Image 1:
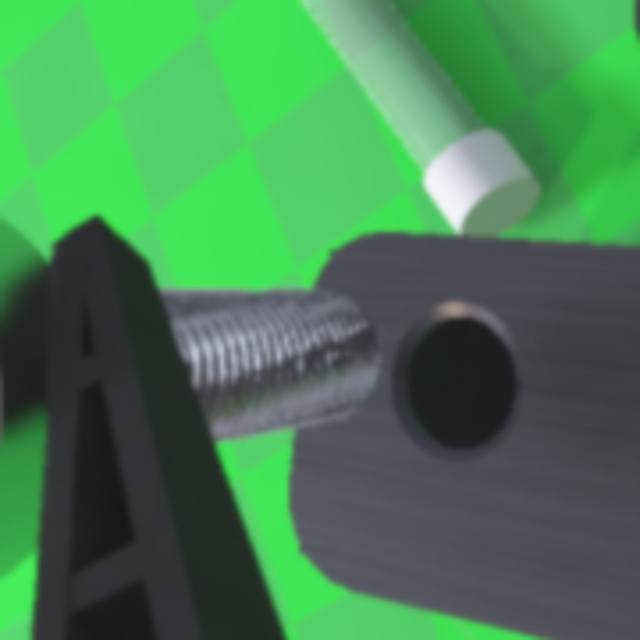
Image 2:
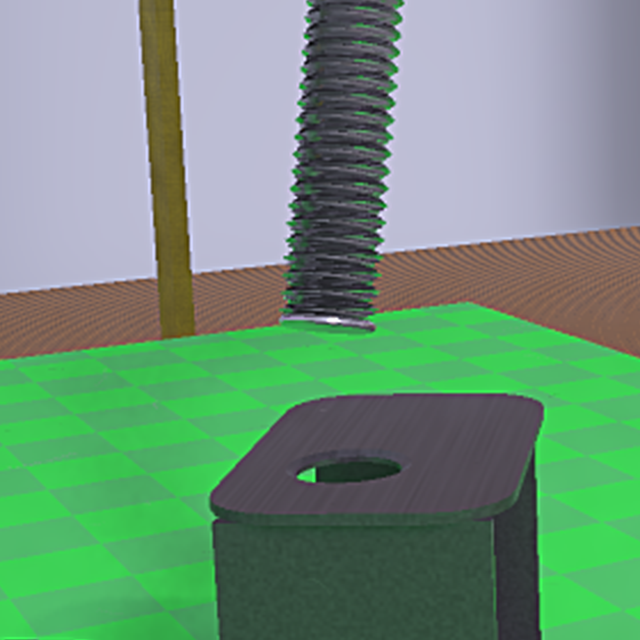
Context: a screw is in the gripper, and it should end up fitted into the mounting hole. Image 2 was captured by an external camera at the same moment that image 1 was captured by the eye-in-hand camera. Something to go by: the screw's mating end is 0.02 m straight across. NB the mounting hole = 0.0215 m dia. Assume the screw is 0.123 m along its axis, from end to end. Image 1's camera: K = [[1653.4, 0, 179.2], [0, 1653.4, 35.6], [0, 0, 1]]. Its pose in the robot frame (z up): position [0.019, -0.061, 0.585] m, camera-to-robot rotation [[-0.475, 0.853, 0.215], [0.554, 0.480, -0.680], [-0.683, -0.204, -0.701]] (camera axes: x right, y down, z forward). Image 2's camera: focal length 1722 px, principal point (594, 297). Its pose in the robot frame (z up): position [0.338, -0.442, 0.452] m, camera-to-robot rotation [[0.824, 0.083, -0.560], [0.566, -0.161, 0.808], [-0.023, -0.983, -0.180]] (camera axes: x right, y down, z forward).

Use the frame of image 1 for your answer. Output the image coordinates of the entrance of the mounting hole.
(455, 381)
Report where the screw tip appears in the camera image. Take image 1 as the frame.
(322, 354)
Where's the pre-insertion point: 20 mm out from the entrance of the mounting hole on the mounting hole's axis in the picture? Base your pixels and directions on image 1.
(381, 374)
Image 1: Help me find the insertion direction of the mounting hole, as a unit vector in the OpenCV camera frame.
[0.68, 0.20, 0.70]
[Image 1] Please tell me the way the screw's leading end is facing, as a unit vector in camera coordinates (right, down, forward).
[0.44, 0.13, 0.89]
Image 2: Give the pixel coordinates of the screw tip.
(327, 329)
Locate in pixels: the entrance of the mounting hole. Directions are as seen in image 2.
(349, 465)
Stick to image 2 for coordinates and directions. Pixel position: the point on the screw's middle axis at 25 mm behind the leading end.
(338, 205)
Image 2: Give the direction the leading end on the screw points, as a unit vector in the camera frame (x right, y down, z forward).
[-0.07, 0.99, -0.12]
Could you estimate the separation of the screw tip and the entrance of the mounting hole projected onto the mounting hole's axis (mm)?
29.4
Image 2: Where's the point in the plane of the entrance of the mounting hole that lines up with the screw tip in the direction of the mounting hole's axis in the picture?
(334, 471)
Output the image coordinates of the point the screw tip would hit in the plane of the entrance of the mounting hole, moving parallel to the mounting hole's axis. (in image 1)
(433, 366)
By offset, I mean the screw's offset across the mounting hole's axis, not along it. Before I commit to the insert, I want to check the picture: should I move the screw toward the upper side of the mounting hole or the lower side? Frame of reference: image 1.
Move it toward the lower side in the picture.
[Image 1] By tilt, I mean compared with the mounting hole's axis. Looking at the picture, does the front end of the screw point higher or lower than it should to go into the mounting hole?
higher
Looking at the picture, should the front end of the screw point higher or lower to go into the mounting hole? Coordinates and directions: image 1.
lower
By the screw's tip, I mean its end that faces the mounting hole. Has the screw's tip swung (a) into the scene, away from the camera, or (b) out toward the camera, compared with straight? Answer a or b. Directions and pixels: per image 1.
a
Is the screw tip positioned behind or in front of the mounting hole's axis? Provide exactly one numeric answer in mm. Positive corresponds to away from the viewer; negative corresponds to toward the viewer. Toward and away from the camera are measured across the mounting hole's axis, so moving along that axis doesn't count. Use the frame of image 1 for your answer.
4.5
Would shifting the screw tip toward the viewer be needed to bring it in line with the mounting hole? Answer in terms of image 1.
Yes
